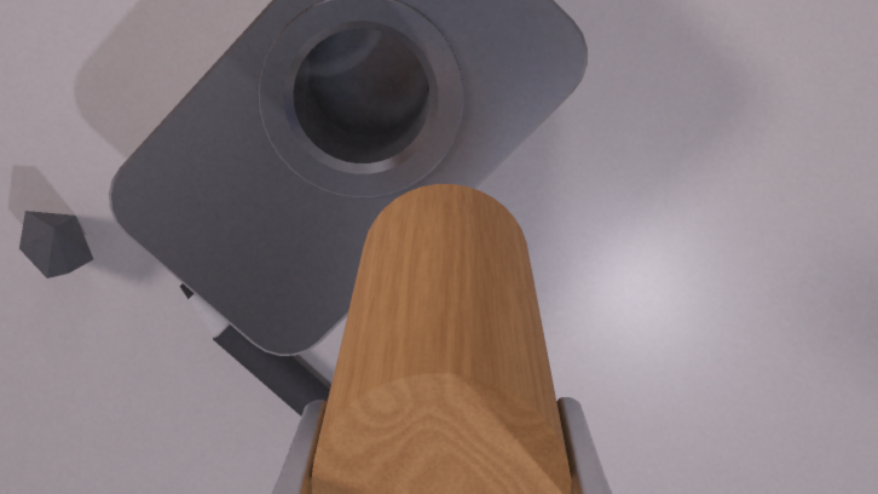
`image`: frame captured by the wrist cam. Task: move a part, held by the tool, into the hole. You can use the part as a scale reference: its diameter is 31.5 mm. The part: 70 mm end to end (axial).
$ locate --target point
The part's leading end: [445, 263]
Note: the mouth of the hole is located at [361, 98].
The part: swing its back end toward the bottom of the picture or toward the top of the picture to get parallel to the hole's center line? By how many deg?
up, 3 degrees
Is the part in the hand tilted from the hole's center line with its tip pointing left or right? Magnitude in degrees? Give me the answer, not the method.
right, 2 degrees
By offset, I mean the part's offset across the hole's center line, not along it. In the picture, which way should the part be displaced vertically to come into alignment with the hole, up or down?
Up
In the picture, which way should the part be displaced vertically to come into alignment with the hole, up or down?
Up
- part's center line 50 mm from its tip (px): [442, 402]
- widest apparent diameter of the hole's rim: 138 px
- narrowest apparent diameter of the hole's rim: 135 px
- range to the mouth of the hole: 22.9 cm
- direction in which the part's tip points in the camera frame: [0.04, -0.30, 0.95]
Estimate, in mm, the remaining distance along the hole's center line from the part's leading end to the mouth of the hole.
Can't tell exactly when looking along the axis: roughly 29 to 53 mm. A look from the side would help.
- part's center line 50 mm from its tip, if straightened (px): [453, 383]
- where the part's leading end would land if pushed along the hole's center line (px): [441, 193]
